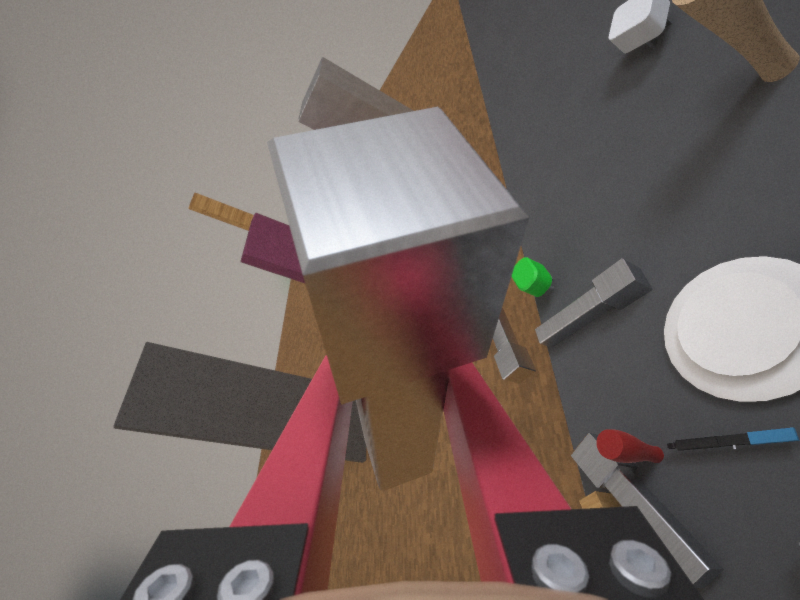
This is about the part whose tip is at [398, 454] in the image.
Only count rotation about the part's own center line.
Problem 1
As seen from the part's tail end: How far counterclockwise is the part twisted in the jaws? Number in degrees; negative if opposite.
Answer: 17

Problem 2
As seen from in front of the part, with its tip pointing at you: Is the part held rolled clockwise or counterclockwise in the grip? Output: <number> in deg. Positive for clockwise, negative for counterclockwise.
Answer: 17

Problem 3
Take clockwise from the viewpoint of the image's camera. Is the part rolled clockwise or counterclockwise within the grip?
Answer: counterclockwise
